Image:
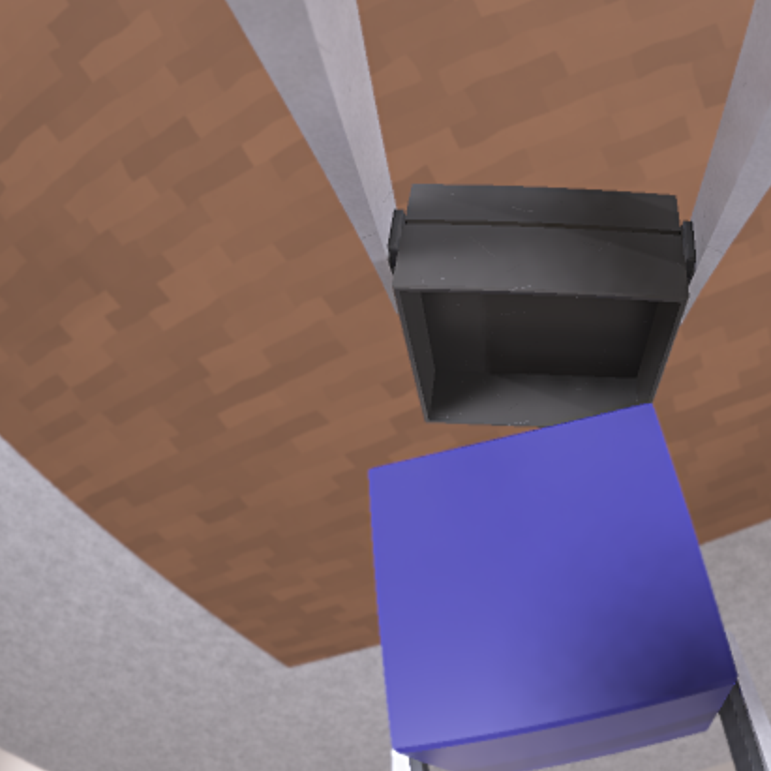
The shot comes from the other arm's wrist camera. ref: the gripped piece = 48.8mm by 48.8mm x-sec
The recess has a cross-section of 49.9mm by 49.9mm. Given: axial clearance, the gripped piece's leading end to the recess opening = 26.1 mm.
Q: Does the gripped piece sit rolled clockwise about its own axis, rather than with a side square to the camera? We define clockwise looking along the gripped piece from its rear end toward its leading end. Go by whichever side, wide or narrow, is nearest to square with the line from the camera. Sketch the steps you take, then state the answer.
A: Across its leading end, its midline runs from (415, 526) to (648, 472)
Square to the camera, that would run from (412, 522) to (648, 476)
So it's rolled about 4° anticlockwise
Answer: No
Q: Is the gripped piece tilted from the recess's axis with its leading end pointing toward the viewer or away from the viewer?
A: Away
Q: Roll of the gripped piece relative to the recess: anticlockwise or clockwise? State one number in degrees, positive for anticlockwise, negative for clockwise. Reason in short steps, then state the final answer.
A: Across its leading end, its midline runs from (415, 526) to (648, 472)
Matched to the recess, that would run from (410, 517) to (647, 482)
So it's rolled about 10° anticlockwise
Answer: 10
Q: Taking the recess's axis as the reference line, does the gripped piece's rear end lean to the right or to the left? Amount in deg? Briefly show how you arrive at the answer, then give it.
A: Leading end at (530, 500)
30 mm back along its center line: (560, 646)
If it were straight, that would be at (525, 653)
The difference has a component of 34.4 px to the right
At about 5.62 px/mm, that's 34.4 / 5.62 = 6.1 mm
Its rear end leans asin(6.1 / 30) = 12° that way, so its leading end points to the left
Answer: Right, 12°
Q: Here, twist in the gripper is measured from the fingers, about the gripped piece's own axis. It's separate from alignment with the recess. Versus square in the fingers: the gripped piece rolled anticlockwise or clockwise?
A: Anticlockwise
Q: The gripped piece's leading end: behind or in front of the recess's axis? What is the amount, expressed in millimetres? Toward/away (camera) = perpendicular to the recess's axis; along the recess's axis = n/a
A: Behind, 5.8 mm
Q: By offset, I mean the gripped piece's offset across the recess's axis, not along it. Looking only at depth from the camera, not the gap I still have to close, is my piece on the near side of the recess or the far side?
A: It's on the far side.
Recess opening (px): (536, 370)
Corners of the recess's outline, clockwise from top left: (399, 291), (681, 302), (638, 429), (428, 421)
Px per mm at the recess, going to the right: 4.9
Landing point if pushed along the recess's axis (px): (535, 384)
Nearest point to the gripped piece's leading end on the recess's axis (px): (532, 489)
